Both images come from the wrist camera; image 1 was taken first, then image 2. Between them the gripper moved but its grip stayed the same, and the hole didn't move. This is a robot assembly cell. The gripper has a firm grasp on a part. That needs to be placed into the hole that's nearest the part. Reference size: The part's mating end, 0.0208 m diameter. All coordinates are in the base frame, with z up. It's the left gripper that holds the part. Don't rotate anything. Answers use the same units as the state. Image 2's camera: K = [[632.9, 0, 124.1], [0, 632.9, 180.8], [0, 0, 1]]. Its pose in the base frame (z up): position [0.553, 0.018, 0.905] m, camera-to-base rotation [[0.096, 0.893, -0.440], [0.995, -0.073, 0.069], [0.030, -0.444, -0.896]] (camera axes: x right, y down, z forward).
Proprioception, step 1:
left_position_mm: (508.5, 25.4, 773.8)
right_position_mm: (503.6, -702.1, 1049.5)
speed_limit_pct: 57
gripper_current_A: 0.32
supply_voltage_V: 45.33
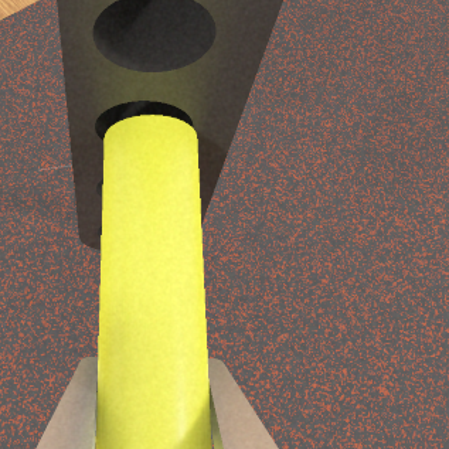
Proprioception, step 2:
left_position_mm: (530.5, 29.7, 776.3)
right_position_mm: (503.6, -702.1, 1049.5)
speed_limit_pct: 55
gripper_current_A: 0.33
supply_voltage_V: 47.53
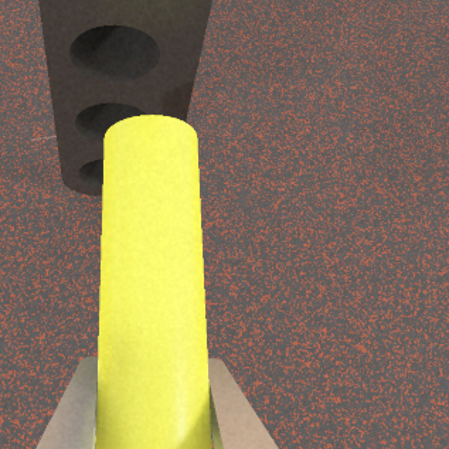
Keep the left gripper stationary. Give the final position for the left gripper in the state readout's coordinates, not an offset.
(530.5, 29.7, 776.3)
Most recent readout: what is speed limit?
55%
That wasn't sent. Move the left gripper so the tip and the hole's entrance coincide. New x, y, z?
(508.2, 23.6, 778.5)
